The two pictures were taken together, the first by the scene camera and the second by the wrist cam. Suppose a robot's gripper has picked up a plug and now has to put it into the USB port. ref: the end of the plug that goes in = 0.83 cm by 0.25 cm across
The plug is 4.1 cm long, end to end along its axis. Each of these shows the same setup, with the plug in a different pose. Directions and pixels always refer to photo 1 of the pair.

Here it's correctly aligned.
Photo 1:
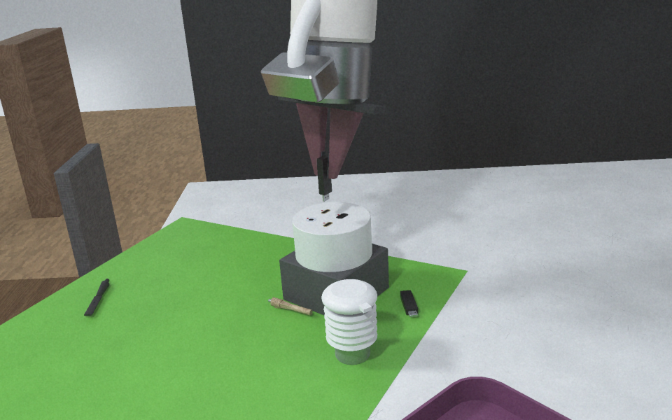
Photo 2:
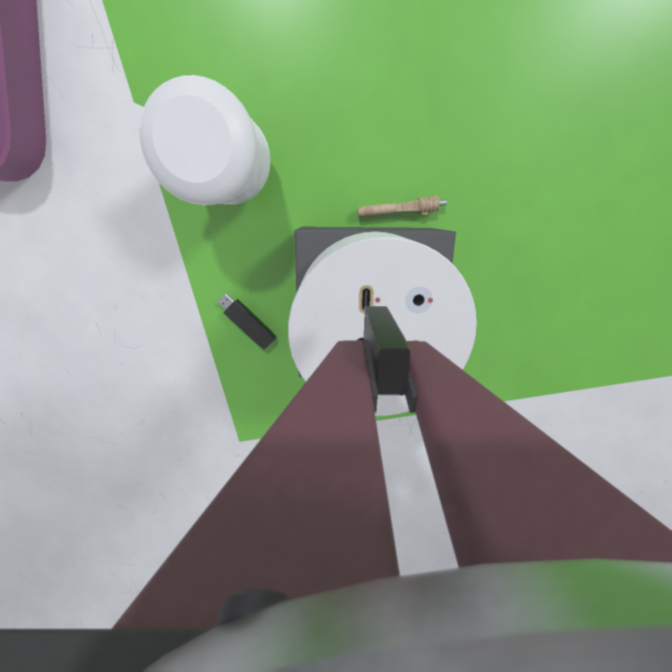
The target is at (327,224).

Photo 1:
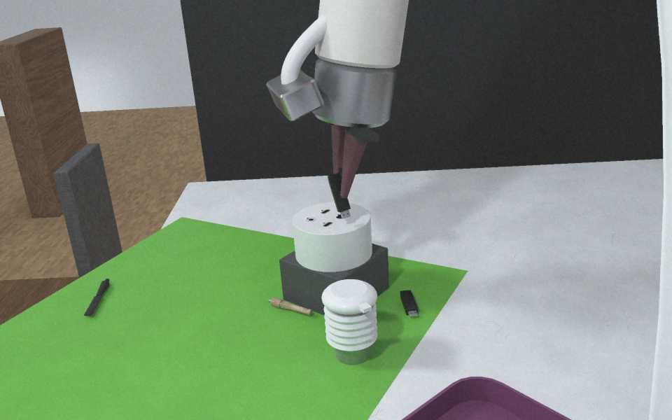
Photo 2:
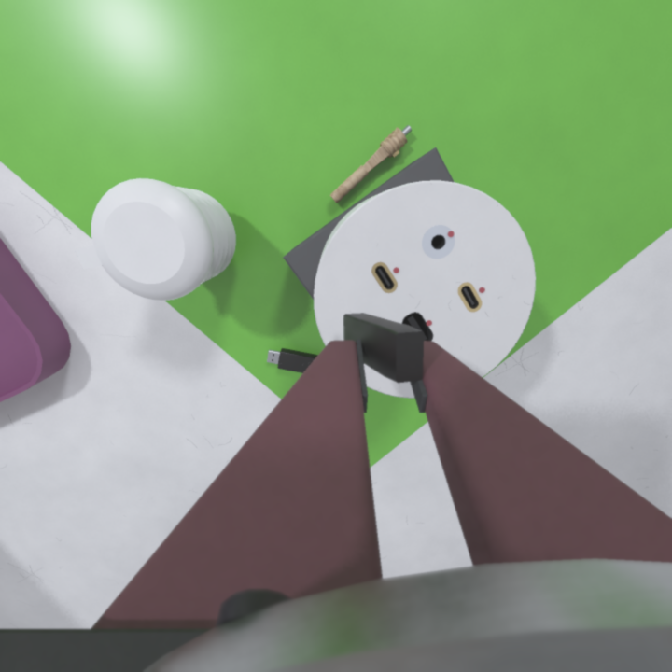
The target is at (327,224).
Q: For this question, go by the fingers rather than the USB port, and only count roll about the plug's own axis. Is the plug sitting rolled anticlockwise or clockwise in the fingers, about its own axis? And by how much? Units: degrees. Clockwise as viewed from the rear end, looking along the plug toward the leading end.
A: anticlockwise, 1.4°
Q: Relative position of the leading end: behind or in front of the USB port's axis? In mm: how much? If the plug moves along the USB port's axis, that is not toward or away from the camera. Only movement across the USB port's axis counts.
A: in front, 8.3 mm

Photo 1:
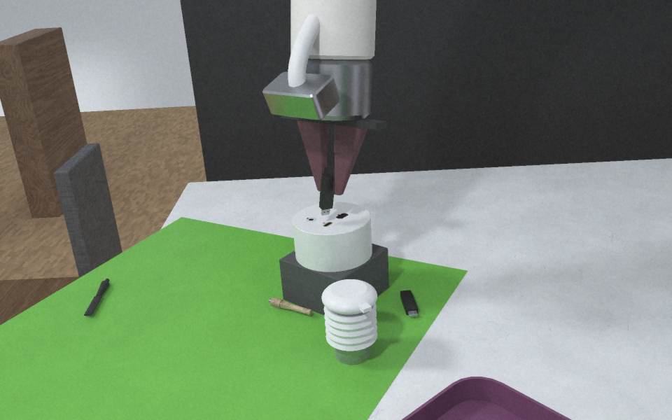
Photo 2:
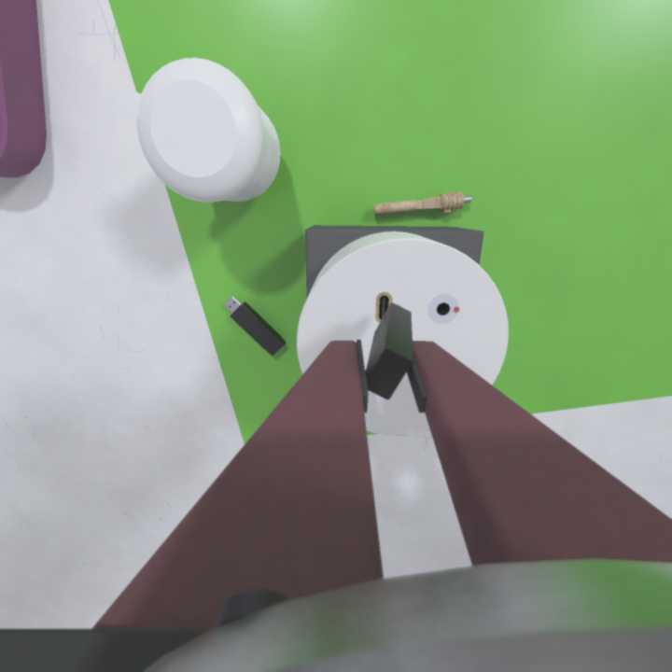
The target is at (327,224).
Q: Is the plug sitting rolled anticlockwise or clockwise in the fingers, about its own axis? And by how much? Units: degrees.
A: clockwise, 23.9°
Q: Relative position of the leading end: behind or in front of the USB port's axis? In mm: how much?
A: behind, 1.2 mm
